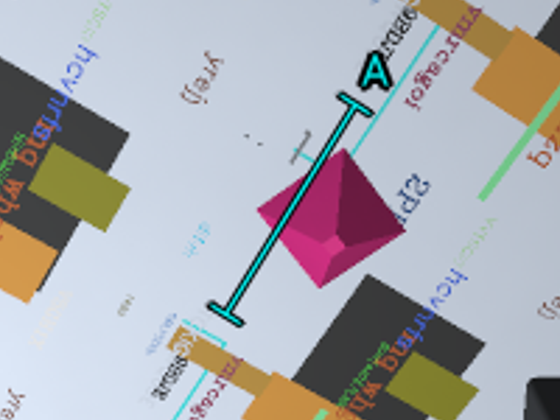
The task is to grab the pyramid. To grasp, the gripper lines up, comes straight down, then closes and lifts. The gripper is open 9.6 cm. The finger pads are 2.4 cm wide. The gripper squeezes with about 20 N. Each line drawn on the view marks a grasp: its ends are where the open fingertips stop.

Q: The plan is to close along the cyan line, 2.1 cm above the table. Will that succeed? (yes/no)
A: no
